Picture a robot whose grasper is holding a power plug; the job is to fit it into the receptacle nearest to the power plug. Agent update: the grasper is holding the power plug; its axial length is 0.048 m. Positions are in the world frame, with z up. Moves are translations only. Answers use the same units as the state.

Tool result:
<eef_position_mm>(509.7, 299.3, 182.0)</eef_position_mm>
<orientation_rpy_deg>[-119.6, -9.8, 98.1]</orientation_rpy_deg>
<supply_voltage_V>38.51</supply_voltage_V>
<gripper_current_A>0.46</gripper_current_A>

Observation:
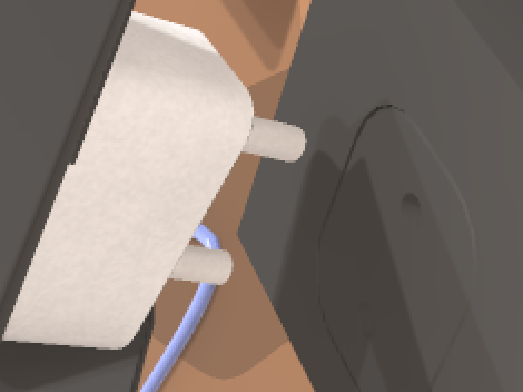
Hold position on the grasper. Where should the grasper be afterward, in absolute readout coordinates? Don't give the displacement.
(509.7, 299.3, 182.0)
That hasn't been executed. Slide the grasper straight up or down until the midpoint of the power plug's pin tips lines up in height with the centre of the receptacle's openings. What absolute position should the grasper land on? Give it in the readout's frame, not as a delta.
(509.7, 299.3, 169.9)
